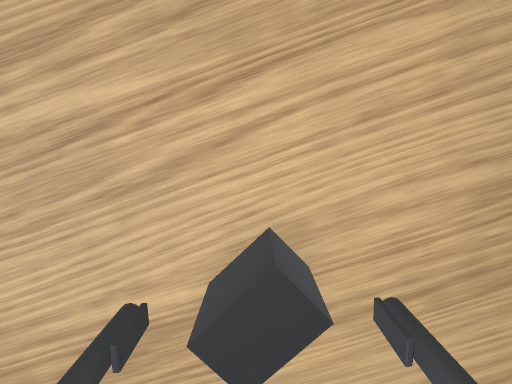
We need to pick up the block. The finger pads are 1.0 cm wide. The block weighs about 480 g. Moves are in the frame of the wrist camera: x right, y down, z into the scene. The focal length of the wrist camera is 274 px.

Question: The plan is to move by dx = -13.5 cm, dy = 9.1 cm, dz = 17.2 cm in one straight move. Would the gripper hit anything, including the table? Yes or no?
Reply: Yes

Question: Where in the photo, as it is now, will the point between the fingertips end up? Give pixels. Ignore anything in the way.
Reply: (126, 326)

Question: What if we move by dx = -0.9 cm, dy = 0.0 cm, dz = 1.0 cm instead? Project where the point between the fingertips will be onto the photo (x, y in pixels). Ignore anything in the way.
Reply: (238, 301)

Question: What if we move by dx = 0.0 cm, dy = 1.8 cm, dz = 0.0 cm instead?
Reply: (260, 355)
